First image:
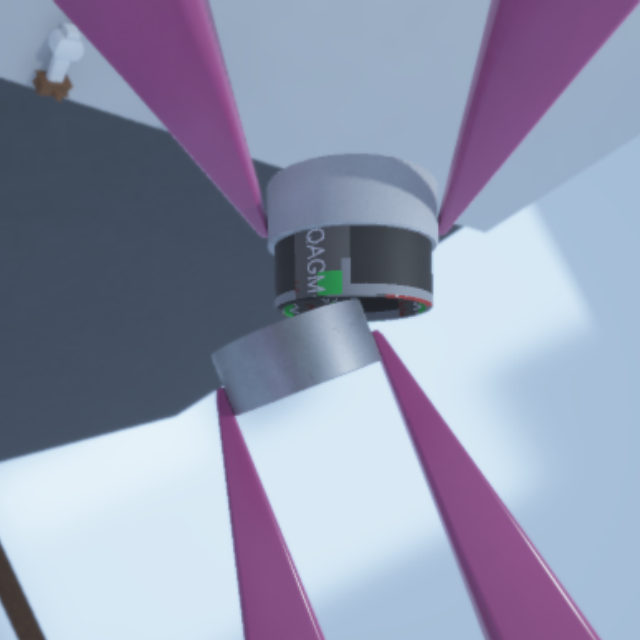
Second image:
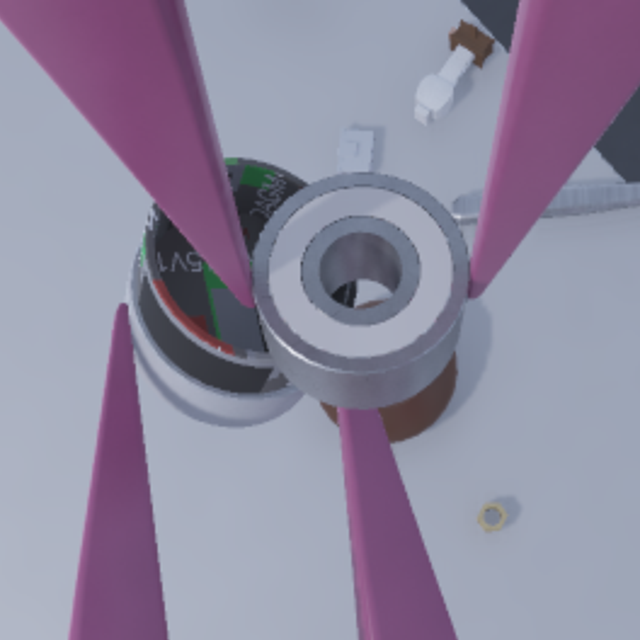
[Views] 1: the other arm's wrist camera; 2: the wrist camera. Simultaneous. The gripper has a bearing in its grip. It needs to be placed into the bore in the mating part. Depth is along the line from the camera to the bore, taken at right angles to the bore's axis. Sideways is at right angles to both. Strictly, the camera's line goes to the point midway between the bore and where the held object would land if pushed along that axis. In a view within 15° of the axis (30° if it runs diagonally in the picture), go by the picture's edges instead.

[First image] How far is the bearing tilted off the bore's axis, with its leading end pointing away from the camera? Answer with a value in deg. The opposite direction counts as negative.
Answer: -3
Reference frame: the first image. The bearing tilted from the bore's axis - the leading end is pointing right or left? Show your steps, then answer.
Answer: Leading end at (286, 329)
10 mm back along its center line: (301, 368)
If it were straight, that would be at (287, 371)
The difference has a component of 14.6 px right
At about 4.23 px/mm, that's 14.6 / 4.23 = 3.5 mm
Its back end leans asin(3.5 / 10) = 20° that way, so its leading end points left
=> left
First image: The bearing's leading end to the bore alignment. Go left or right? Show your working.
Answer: Leading end at (286, 329), bore at (354, 311)
Gap along the axis ≈ 6.6 mm
Pushed straight in, it lands at (285, 301)
Its miss has a component of 68.5 px left
Scale that way ≈ 4.02 px/mm
Offset = 68.5 / 4.02 = 17.0 mm
=> right
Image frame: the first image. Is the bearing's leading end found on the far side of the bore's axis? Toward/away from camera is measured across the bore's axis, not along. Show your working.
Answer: The first image: leading end at (286, 329), bore at (354, 311)
The second image: leading end at (361, 314), bore at (256, 257)
Let g be the gap along the axis, d the offset away from the first image's camera, and s the offset to the right in the first image
s ≈ -17.0 mm
In the first image it looks 3.9 mm out along the axis: 0.98 g + 0.17 d + 0.01 s = 3.9
In the second image it looks -0.4 mm out along the axis: 0.55 g + 0.75 d - 0.37 s = -0.4
Solving: g = 6.5 mm, d = -13.7 mm
=> no
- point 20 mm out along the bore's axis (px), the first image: (356, 387)
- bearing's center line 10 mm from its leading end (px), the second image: (361, 285)
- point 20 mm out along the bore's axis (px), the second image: (282, 193)
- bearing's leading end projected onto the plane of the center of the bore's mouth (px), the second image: (350, 330)
